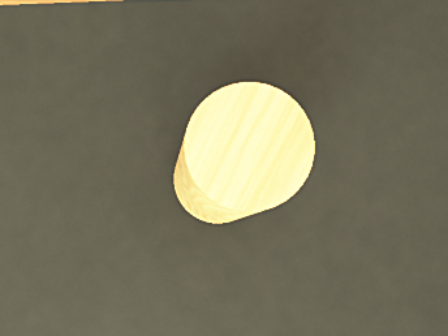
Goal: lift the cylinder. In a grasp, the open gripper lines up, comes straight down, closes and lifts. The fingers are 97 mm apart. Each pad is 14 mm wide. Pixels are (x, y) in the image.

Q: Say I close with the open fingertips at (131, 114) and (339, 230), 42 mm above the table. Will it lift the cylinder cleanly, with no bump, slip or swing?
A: Yes
